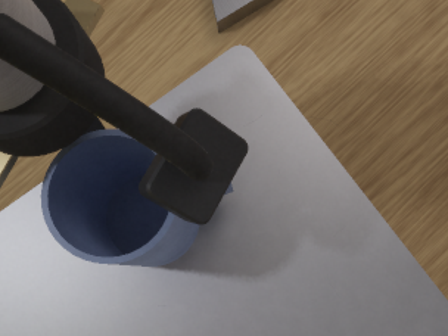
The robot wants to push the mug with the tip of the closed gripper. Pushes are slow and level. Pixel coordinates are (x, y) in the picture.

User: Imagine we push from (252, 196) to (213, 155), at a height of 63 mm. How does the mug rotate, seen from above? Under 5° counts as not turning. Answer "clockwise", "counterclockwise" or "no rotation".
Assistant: counterclockwise
